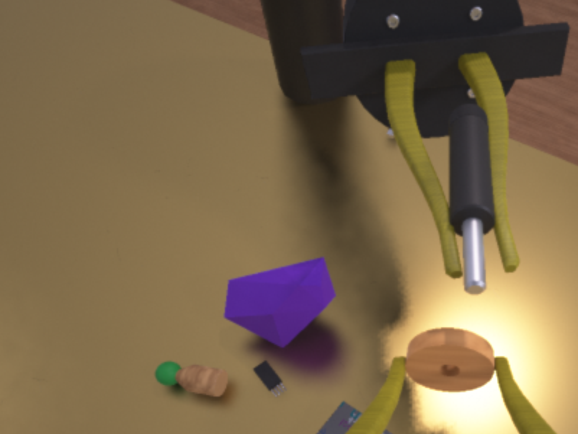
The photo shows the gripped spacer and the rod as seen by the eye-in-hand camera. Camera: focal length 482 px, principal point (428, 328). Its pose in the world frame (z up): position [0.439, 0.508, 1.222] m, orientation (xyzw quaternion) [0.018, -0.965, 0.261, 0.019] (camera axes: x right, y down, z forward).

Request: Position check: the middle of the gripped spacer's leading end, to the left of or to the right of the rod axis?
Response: left
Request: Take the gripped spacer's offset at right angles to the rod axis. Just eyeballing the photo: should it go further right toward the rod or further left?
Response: It should go further right.
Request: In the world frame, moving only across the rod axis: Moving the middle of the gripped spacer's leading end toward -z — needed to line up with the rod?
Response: no
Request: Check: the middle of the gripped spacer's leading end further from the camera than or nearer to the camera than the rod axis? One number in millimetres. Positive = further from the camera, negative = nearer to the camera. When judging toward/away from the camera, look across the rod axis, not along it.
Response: 31.3
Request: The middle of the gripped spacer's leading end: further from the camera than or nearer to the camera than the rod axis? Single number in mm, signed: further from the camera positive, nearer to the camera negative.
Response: 31.3
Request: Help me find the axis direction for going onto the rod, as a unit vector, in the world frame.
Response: [0.00, -1.00, -0.07]
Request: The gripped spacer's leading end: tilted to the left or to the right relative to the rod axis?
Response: right
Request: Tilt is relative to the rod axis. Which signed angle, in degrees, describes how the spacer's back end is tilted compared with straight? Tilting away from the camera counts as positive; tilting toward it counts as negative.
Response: -3°
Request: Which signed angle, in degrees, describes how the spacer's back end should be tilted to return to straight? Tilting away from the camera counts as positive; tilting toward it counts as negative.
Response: +3°
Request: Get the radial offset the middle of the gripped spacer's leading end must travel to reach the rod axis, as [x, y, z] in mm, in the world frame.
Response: [-4.0, -2.1, 32.0]
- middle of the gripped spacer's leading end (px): (450, 353)
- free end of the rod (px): (475, 290)
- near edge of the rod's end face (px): (475, 285)
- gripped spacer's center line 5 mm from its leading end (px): (449, 365)
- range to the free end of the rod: 13.5 cm
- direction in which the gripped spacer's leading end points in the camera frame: [0.08, -0.80, 0.60]
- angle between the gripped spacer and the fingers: 35°
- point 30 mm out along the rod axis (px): (479, 387)
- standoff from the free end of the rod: 1.2 mm
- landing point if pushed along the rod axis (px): (450, 349)
